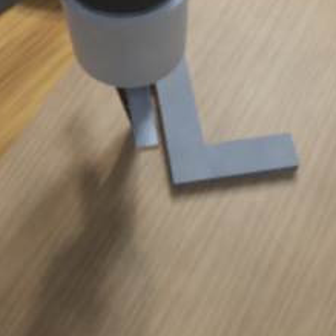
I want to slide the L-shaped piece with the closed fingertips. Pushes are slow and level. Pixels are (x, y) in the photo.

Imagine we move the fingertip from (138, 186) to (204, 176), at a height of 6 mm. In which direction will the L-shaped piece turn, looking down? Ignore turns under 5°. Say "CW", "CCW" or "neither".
CCW
